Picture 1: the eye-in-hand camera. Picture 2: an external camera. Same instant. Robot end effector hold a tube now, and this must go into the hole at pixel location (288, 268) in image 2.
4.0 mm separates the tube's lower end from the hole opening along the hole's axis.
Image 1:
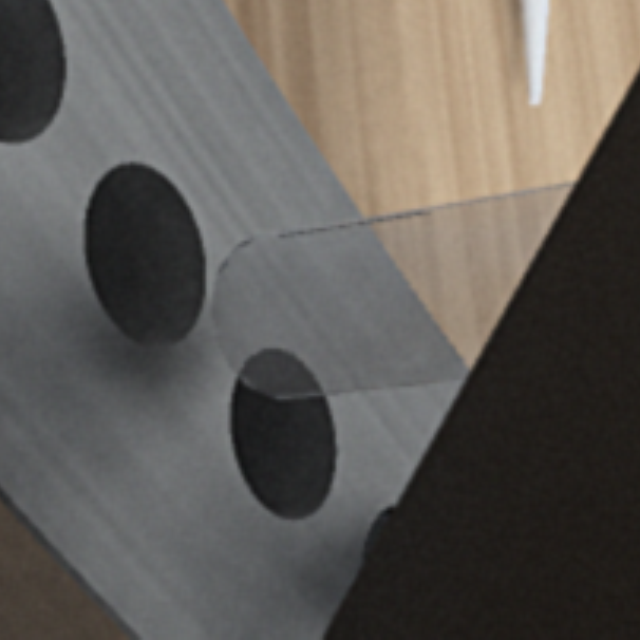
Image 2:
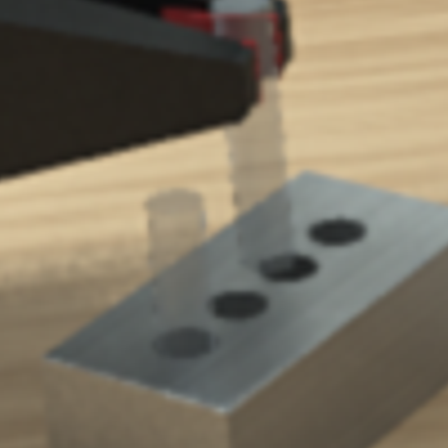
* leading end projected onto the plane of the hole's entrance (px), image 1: (205, 326)
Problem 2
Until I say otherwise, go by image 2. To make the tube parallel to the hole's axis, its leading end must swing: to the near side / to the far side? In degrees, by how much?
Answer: 1 deg to the far side
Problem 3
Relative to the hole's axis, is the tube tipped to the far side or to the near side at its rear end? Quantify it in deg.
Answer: 1 deg to the far side
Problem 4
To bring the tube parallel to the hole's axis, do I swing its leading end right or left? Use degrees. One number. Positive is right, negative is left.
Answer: -2
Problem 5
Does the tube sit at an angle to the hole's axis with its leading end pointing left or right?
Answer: right
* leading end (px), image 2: (268, 261)
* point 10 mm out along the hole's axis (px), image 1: (290, 228)
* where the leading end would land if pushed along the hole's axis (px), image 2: (269, 283)
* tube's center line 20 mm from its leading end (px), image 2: (256, 151)
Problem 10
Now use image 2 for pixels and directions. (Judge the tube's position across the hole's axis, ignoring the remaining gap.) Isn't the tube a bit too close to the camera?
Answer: Yes
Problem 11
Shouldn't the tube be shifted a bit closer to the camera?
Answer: No
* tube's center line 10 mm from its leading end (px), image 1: (407, 298)
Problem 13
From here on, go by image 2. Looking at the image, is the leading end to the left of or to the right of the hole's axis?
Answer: left
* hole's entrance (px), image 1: (147, 255)
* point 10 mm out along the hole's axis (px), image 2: (284, 214)
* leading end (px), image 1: (260, 318)
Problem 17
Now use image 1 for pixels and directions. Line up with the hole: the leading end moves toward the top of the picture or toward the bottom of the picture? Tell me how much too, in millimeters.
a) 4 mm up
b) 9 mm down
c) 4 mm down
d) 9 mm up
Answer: a
